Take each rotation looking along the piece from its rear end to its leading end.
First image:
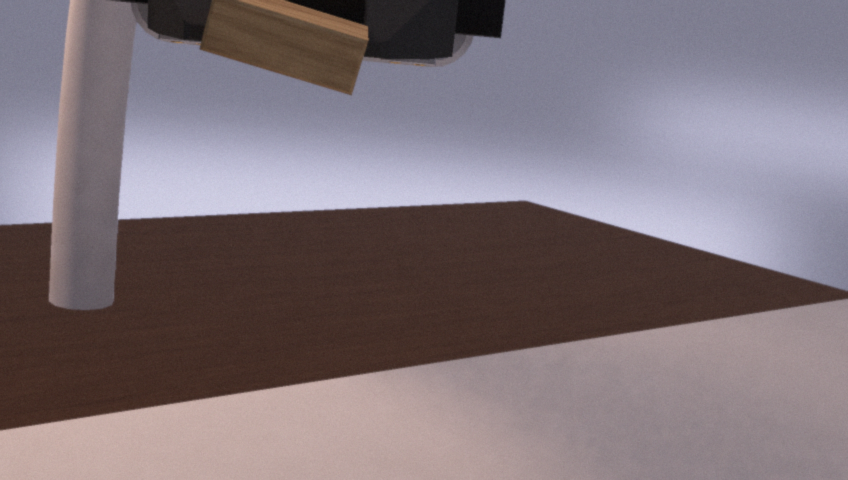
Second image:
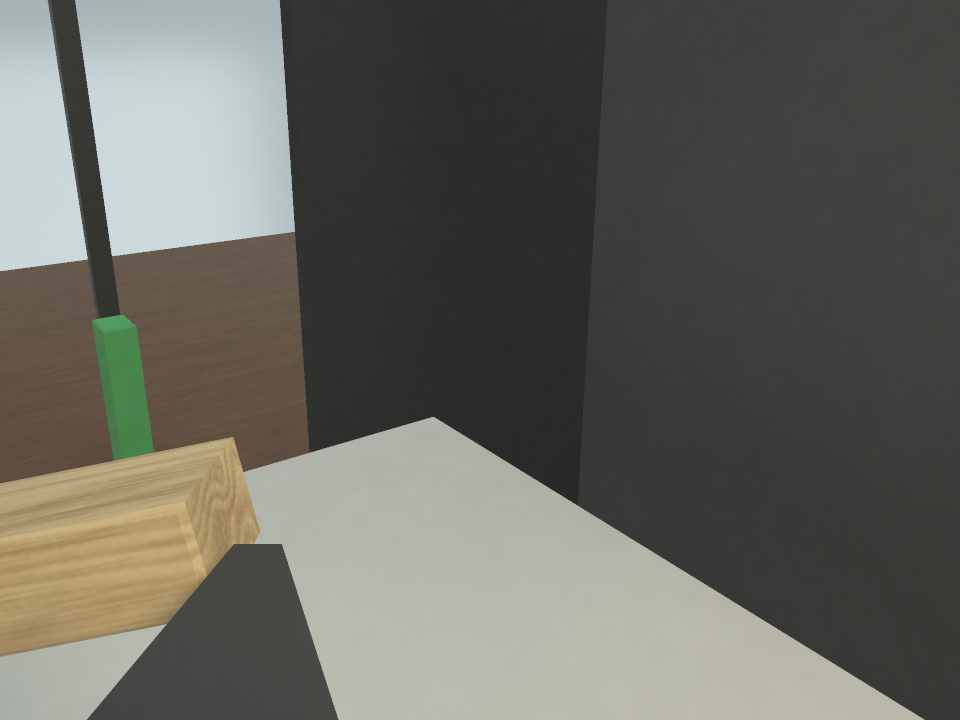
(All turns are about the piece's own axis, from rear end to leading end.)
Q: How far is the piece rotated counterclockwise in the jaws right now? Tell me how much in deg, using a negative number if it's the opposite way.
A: 12
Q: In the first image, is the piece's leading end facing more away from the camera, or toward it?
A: toward
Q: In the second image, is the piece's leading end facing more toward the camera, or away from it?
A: away
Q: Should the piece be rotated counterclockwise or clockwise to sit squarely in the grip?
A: clockwise
